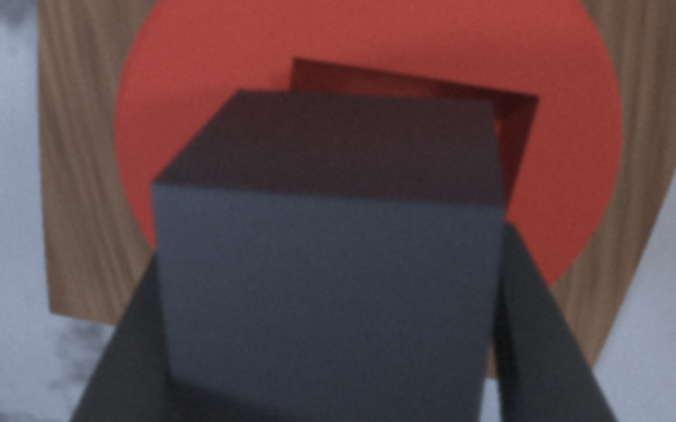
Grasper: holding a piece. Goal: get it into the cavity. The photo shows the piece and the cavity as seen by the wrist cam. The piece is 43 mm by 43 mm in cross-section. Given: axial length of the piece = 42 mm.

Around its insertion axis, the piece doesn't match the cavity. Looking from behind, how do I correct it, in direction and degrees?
Clockwise by 9°
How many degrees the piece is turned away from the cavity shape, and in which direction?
9° counterclockwise
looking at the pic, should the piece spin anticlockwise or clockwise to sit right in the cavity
clockwise
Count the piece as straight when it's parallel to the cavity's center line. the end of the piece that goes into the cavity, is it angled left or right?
right
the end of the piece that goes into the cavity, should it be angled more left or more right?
left
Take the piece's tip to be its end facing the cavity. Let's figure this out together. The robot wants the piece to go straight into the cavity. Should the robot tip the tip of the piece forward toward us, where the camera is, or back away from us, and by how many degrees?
Forward toward us, 7 degrees.
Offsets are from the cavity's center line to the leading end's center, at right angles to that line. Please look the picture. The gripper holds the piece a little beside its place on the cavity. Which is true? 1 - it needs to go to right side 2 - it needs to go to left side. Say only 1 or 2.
1
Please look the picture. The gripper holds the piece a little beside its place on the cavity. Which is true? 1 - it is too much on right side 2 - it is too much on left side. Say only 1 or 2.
2
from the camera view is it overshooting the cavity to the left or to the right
to the left
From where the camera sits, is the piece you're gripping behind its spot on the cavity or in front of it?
In front
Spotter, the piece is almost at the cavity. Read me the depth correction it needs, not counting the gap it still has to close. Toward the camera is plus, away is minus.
-1 mm
